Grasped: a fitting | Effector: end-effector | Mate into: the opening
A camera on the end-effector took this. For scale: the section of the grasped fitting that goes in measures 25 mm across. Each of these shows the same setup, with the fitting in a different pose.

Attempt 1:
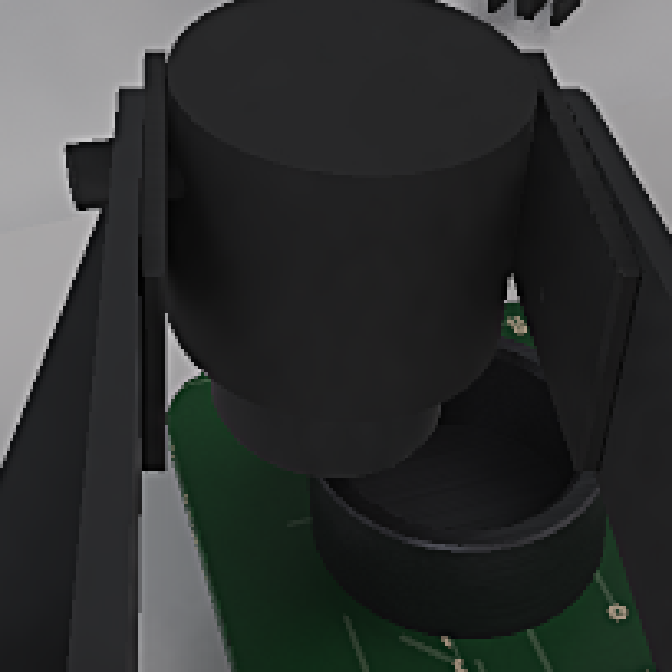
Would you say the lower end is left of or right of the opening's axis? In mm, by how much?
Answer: left, 14.1 mm
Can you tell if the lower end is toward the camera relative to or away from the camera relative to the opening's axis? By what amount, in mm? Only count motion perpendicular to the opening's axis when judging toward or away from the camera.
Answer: toward, 2.9 mm
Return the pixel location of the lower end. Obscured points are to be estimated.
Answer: [324, 395]
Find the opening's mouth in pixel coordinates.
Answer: [455, 428]

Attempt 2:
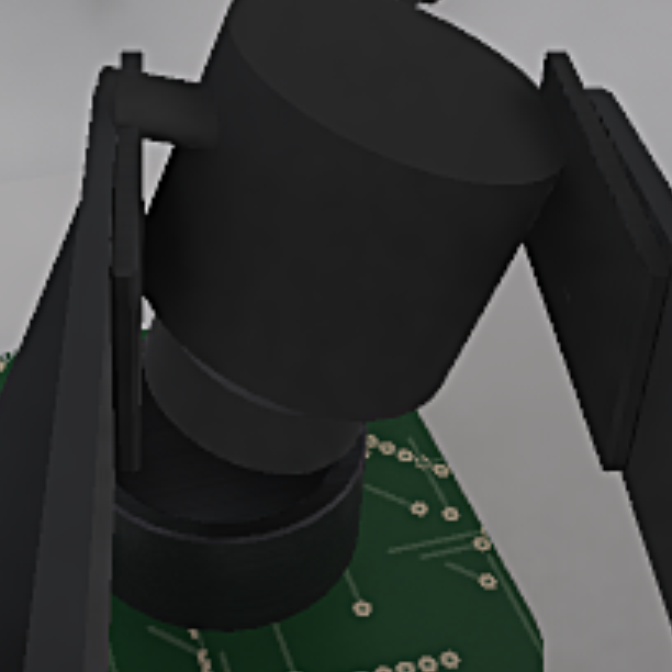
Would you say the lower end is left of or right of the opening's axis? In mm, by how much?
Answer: right, 3.2 mm
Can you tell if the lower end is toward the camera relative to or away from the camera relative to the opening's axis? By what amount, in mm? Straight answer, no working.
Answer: toward, 3.5 mm
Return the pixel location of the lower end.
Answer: [248, 389]
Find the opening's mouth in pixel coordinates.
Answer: [218, 422]

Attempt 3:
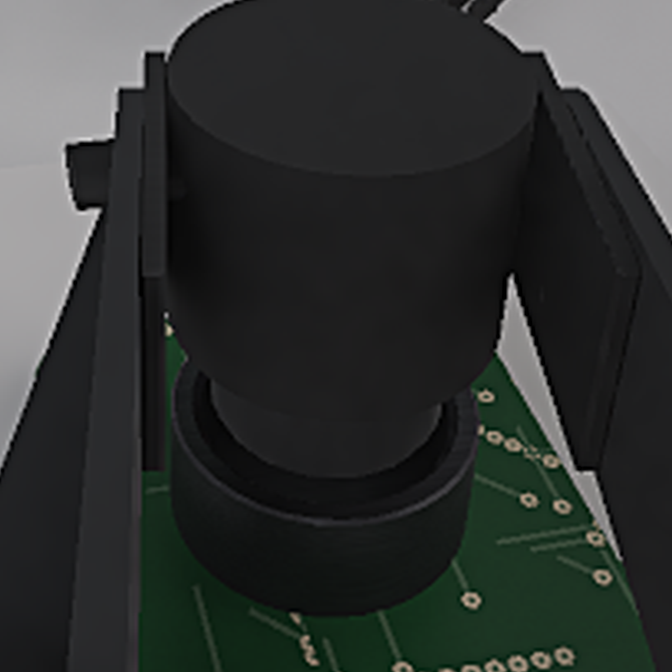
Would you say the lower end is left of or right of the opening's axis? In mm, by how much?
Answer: 0.0 mm
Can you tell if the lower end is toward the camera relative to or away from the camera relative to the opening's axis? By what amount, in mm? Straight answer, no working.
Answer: 0.0 mm
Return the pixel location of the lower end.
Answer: [324, 395]
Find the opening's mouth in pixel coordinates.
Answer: [324, 402]

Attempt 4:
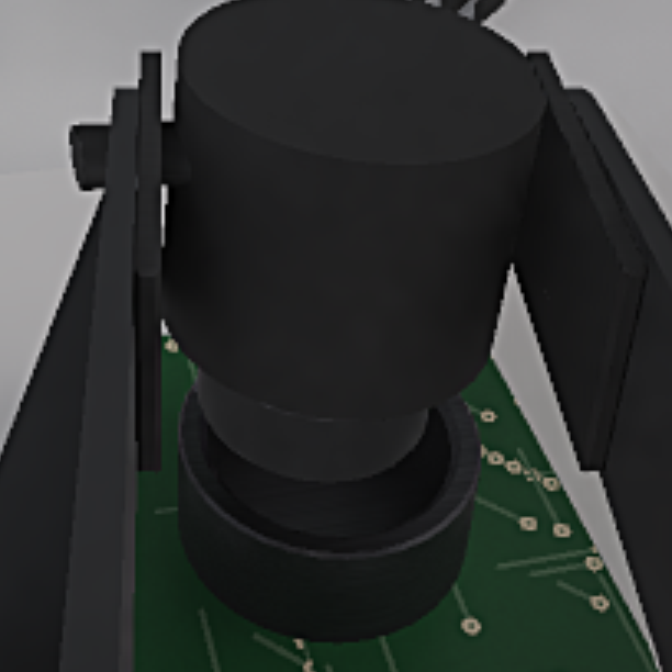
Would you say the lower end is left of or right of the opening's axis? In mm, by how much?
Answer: left, 2.3 mm
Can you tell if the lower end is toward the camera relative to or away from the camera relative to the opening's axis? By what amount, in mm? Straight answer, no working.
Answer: toward, 1.9 mm
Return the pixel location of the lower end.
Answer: [310, 401]
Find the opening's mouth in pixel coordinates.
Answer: [328, 430]

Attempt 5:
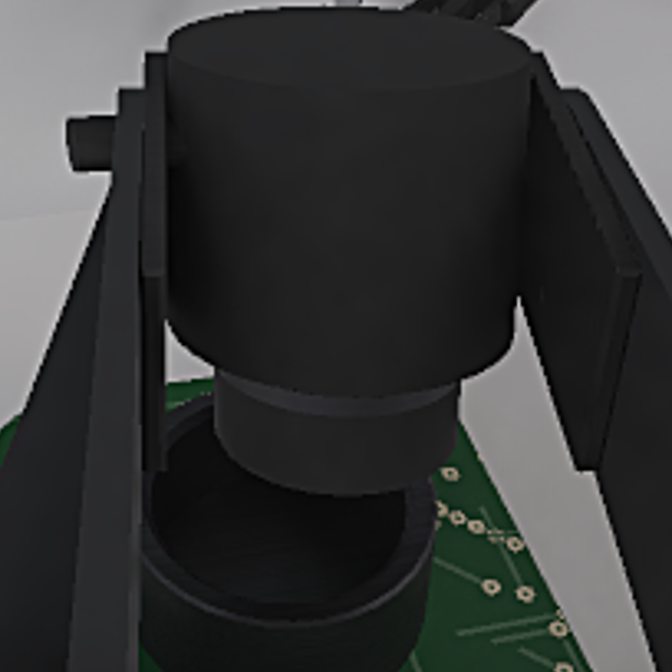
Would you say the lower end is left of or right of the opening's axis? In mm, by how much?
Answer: right, 5.5 mm
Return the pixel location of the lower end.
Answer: [334, 433]
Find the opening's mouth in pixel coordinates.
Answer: [278, 491]

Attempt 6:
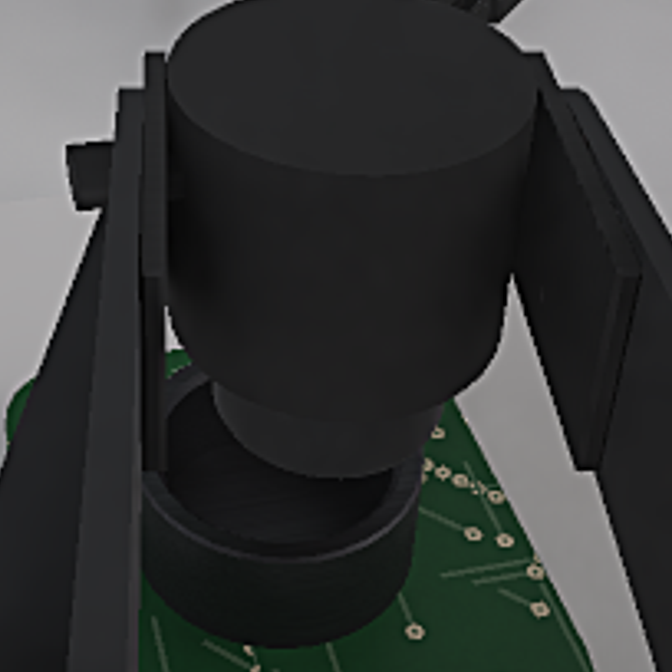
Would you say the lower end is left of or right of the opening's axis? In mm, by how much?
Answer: right, 5.2 mm
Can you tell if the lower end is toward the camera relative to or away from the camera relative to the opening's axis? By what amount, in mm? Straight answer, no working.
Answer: toward, 3.2 mm
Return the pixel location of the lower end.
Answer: [326, 395]
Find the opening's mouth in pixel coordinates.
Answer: [276, 442]

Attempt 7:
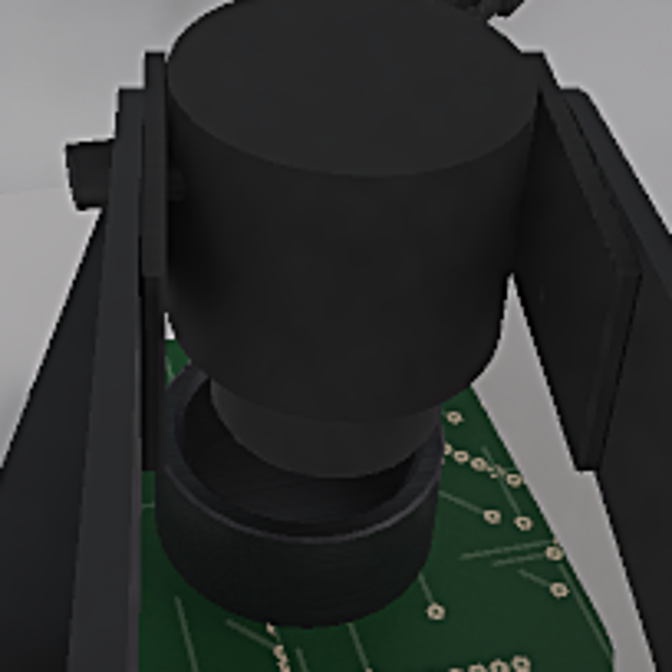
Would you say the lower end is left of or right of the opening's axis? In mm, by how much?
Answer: right, 2.7 mm
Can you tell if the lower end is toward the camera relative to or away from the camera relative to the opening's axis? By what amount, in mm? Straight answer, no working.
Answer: toward, 5.7 mm
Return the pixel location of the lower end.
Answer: [324, 395]
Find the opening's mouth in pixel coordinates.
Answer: [298, 425]
